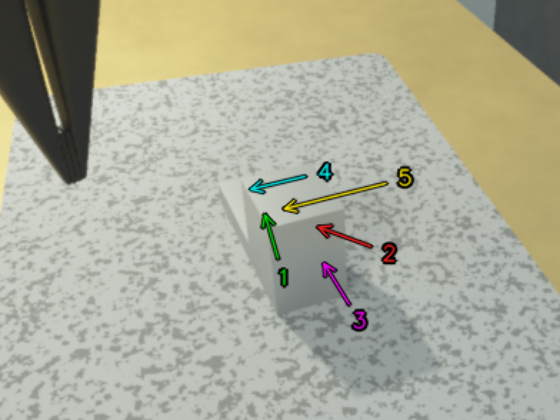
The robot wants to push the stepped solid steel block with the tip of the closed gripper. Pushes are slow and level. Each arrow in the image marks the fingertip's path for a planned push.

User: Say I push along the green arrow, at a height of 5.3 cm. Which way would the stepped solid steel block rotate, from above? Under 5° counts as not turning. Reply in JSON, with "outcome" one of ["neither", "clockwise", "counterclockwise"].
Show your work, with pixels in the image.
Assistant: The push goes from (278, 258) to (265, 214).
In the image, it goes mostly up.
The center of mass is at (286, 230). Projected to the push's height, it's at (282, 188).
The push's line passes left of the center of mass.
Pushing up, left of the center of mass, turns it clockwise.
Answer: {"outcome": "clockwise"}
